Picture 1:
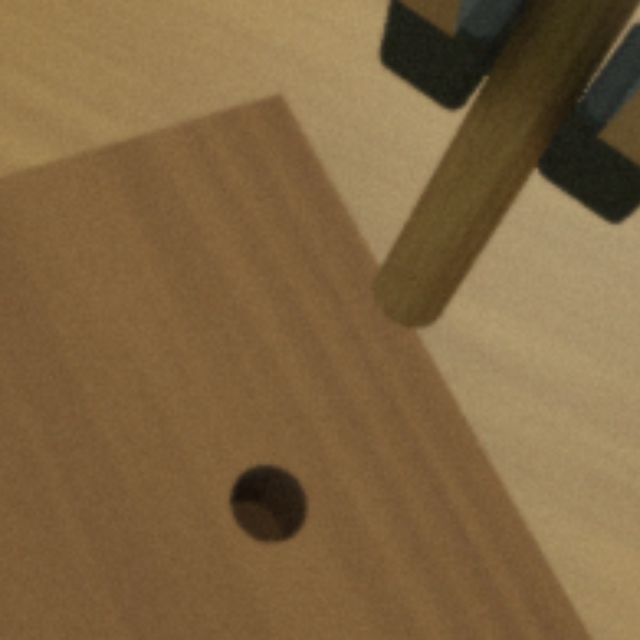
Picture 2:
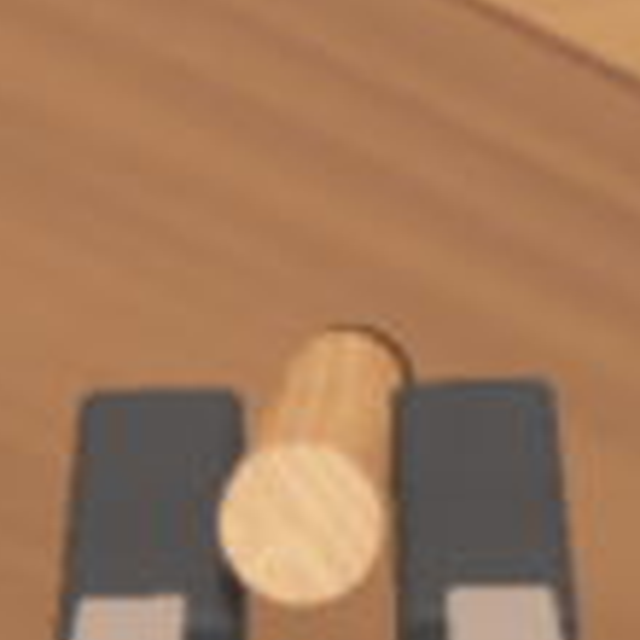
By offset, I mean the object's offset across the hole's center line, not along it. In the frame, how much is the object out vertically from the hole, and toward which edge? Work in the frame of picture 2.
7.8 mm, toward the top edge

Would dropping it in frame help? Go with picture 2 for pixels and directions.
Yes

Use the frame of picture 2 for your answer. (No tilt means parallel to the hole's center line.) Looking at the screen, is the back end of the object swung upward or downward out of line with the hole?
upward

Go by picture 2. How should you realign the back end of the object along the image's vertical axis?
Tilt it down

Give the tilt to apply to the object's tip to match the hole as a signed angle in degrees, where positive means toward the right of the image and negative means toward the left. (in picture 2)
-2°

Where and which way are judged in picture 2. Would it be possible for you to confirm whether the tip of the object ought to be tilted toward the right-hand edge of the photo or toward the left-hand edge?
It ought to be tilted toward the left-hand edge.
